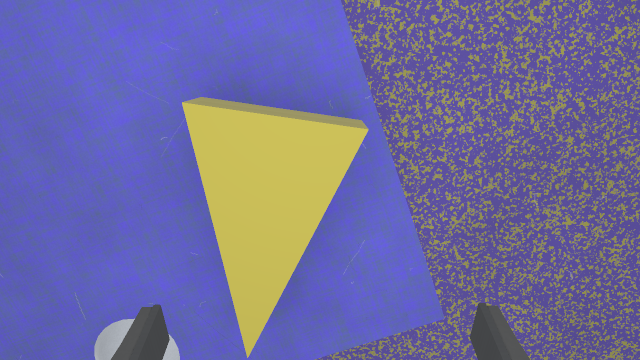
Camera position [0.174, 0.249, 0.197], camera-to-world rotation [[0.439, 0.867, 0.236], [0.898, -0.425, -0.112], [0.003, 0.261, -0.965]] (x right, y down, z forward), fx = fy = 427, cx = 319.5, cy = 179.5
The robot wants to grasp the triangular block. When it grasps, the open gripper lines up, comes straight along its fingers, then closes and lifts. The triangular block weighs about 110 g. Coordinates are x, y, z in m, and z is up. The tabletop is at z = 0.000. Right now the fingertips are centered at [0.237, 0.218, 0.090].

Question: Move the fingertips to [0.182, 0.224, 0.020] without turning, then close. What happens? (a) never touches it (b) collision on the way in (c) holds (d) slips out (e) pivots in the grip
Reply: c

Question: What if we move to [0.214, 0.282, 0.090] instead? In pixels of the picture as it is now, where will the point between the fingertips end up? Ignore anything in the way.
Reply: [501, 154]

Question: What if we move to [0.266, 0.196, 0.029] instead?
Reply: [303, 312]

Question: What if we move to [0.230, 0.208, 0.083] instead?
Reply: [279, 301]

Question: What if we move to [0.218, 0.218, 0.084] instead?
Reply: [290, 254]

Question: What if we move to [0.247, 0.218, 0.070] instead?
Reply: [332, 309]

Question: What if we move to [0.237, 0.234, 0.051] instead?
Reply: [358, 243]

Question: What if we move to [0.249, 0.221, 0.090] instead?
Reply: [345, 348]

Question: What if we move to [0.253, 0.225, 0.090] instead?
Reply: [365, 354]
